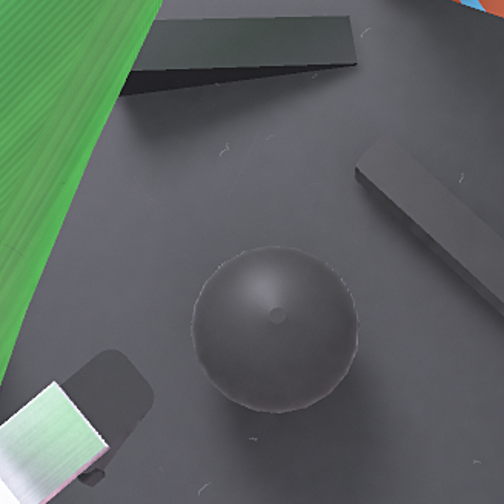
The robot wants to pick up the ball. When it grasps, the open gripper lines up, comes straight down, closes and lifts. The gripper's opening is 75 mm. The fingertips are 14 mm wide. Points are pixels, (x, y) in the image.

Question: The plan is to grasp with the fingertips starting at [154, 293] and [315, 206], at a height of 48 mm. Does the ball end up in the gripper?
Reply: No
